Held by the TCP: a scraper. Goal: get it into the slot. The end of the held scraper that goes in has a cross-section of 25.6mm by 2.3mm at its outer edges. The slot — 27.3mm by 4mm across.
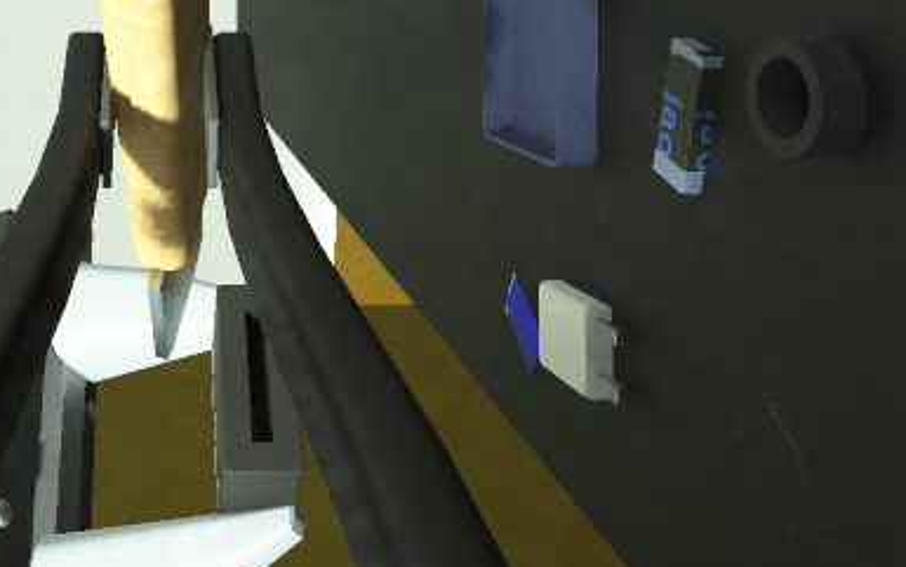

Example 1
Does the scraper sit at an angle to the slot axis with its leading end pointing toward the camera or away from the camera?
away

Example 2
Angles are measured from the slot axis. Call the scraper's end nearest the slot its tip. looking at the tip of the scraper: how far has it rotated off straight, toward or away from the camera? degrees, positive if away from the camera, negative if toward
+5°

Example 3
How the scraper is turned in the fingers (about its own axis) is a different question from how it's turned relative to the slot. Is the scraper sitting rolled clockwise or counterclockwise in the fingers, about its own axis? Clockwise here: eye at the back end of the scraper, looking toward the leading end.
clockwise

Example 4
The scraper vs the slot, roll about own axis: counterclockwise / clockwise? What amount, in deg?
clockwise, 16°

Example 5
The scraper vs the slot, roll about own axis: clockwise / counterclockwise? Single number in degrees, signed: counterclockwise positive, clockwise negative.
-16

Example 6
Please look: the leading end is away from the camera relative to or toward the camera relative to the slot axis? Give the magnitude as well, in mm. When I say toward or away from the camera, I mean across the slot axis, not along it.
away, 5.6 mm
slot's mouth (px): (258,372)
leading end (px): (181,310)
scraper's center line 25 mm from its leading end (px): (177,255)
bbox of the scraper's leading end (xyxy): [168, 276, 193, 345]
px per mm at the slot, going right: 5.0
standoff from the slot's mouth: 11.5 mm
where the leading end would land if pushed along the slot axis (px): (180,337)
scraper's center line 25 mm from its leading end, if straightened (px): (183,244)
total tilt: 5°
